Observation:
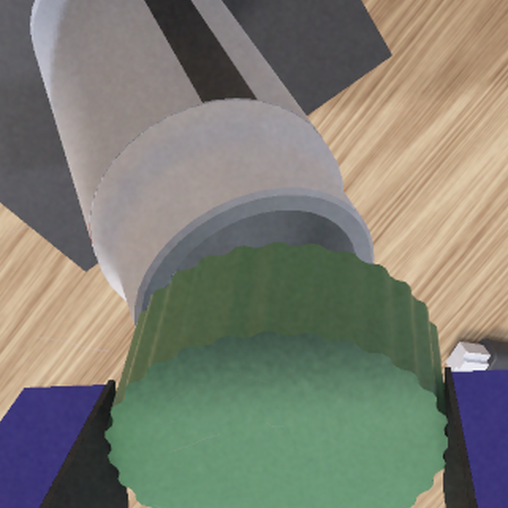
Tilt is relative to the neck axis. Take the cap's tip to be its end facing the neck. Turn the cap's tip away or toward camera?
toward

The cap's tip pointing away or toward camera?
away

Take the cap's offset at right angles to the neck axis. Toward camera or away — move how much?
0.8 mm toward the camera.

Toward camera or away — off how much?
0.8 mm away from the camera.

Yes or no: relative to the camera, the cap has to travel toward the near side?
Yes

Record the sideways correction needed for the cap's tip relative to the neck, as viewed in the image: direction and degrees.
Left, 23°

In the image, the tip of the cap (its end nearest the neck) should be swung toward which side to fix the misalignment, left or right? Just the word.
left

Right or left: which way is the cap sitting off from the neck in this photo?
left

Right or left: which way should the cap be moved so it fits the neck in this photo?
right

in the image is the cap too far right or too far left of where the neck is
too far left
